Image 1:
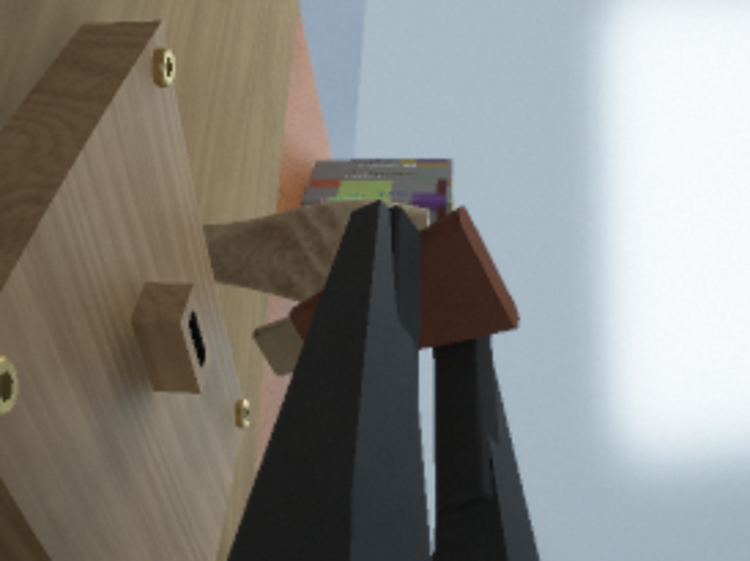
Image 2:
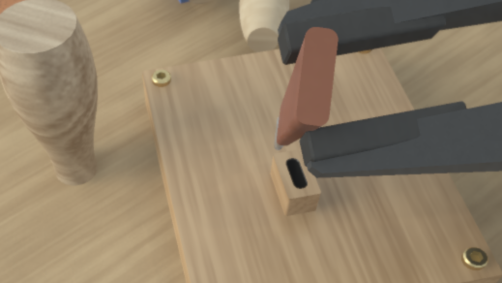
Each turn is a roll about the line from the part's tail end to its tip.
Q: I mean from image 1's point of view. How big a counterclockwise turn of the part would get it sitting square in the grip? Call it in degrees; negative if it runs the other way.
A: 19

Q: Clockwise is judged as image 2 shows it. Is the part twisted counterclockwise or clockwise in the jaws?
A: clockwise
